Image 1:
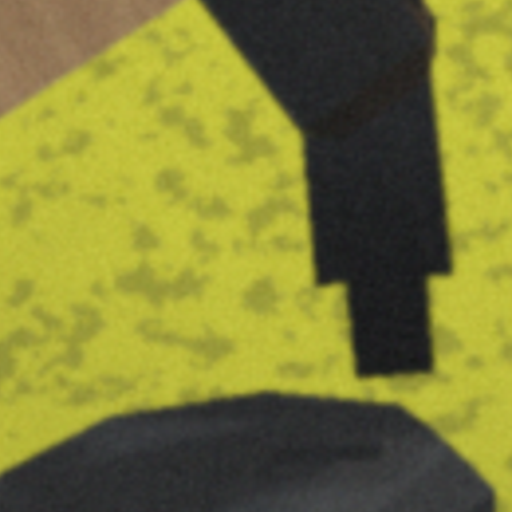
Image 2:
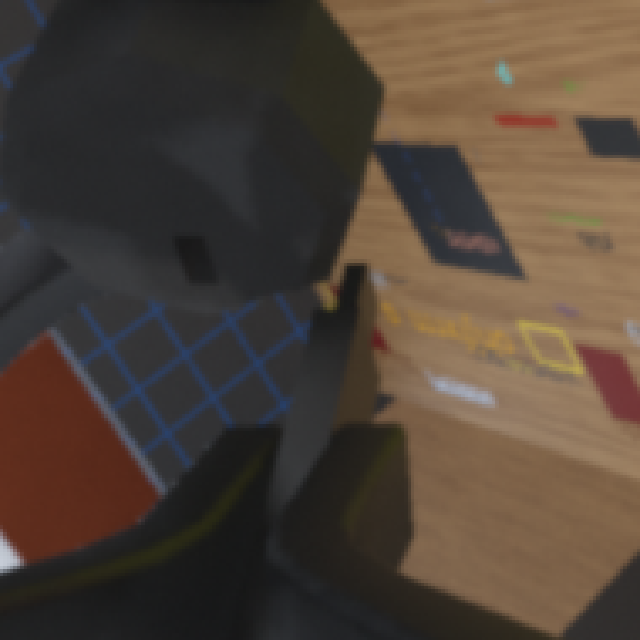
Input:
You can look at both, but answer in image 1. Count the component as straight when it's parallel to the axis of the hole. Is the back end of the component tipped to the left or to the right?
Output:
left
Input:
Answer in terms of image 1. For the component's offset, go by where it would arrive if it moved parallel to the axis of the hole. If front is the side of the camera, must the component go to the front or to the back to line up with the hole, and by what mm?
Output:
To the front, 13.5 mm.
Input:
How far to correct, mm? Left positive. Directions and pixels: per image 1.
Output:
4.6 mm
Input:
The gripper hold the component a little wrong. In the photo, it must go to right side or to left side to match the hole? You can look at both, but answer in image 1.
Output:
Left side
